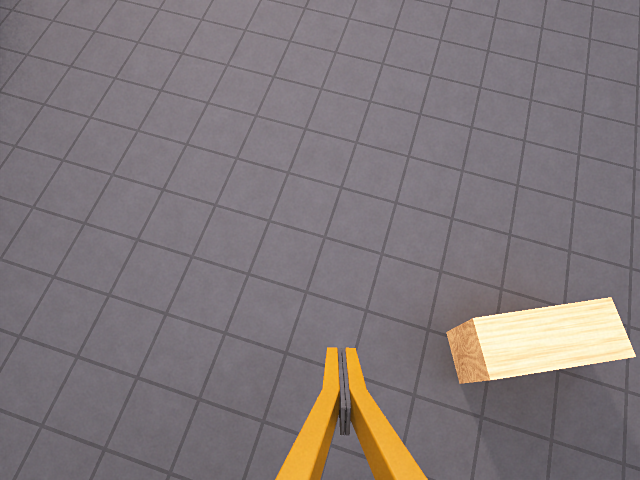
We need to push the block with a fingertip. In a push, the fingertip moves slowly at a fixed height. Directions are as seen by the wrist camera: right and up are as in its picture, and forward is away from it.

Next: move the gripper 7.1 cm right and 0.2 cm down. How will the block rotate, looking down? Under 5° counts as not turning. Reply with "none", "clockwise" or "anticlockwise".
anticlockwise
